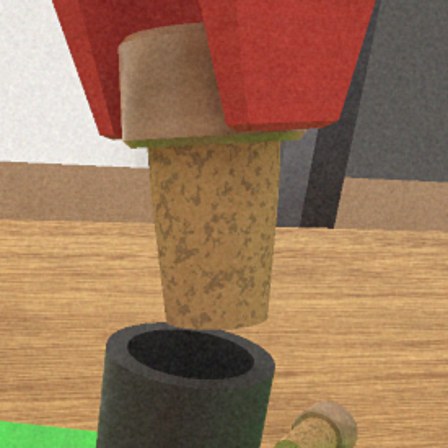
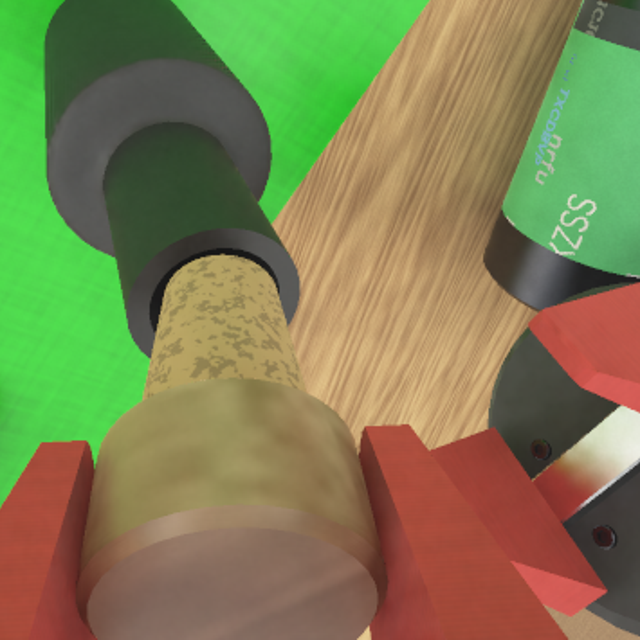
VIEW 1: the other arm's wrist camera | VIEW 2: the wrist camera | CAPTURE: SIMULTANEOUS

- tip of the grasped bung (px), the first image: x=216, y=319
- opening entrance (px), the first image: x=190, y=352
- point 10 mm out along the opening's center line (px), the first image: x=200, y=283
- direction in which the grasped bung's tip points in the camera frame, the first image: [0.05, 0.96, 0.27]
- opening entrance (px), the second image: x=216, y=305
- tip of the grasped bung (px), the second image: x=221, y=300
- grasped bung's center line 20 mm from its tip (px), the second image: x=226, y=434
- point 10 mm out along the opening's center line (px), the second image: x=235, y=355
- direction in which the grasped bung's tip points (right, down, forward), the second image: [-0.04, -0.52, 0.85]
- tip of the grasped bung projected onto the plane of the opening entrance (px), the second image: x=213, y=280
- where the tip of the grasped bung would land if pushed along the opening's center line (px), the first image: x=211, y=348

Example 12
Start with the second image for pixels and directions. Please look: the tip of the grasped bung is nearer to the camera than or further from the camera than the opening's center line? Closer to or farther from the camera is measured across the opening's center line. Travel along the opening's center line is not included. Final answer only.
nearer

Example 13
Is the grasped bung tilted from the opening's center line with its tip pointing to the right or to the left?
right

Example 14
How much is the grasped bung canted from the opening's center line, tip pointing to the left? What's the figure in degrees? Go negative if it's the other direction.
-12
